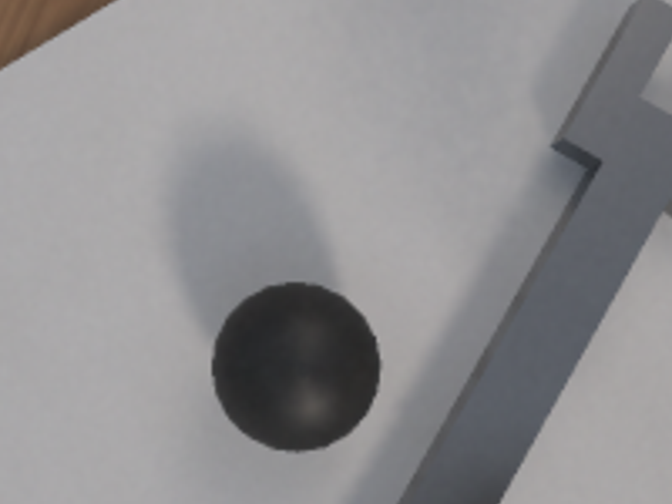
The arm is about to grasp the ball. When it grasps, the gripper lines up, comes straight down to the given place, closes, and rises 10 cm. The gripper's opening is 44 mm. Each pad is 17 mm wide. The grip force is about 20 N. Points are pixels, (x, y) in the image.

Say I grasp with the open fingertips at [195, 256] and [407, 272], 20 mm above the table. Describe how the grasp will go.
It slips out as the fingers close.
